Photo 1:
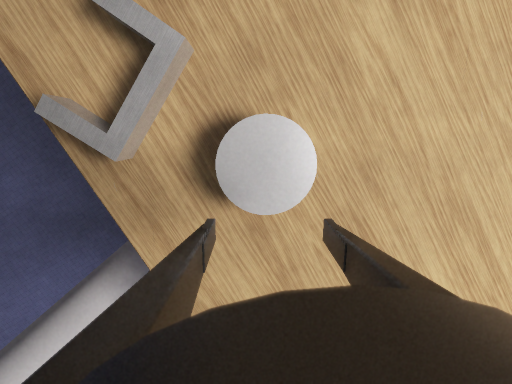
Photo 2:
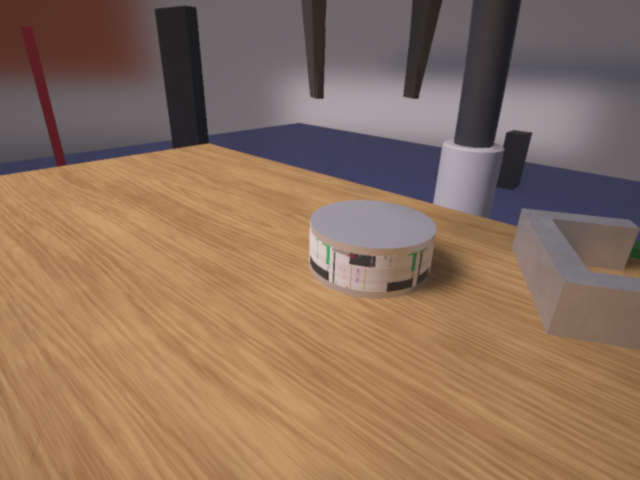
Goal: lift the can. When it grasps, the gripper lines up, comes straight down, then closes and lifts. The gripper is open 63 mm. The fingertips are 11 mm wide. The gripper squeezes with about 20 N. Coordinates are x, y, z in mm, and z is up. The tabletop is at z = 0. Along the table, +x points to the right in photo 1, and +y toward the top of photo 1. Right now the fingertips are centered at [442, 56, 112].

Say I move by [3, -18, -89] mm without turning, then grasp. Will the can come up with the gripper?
No

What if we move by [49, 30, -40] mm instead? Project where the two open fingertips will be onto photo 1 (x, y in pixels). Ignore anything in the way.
[291, 170] and [379, 170]

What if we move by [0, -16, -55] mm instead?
[225, 225] and [304, 225]

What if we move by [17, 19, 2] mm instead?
[245, 198] and [356, 198]

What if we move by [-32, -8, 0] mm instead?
[161, 242] and [268, 242]

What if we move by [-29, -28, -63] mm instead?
[191, 235] and [267, 235]

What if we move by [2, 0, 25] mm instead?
[213, 246] and [339, 246]

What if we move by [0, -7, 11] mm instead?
[213, 248] and [327, 248]

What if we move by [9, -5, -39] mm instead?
[234, 218] and [321, 218]
